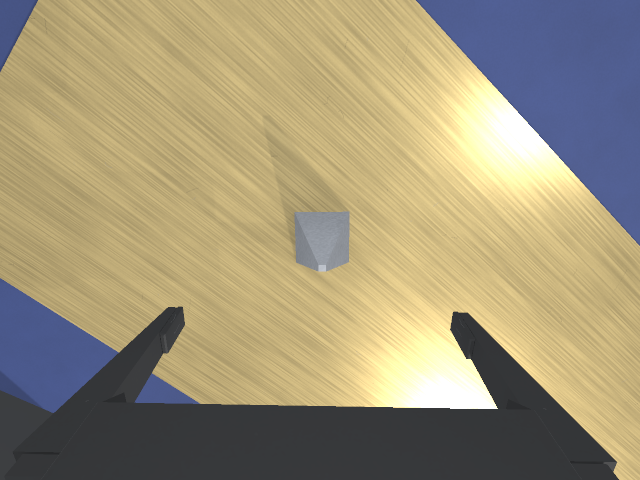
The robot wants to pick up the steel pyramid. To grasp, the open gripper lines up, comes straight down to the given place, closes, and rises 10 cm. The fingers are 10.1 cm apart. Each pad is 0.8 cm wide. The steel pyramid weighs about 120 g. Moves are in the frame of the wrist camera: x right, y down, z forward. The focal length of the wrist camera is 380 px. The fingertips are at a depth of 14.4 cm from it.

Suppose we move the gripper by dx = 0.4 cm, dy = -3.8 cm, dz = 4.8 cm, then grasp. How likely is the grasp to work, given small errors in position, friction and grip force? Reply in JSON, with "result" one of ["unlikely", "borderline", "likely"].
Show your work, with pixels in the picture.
Open fingertips: (225, 221) and (425, 224)
Their height above the table: 2.4 cm
Way in: clear.
Between the pads: nothing. They close 0.5 cm to the side of it.
Answer: {"result": "unlikely"}
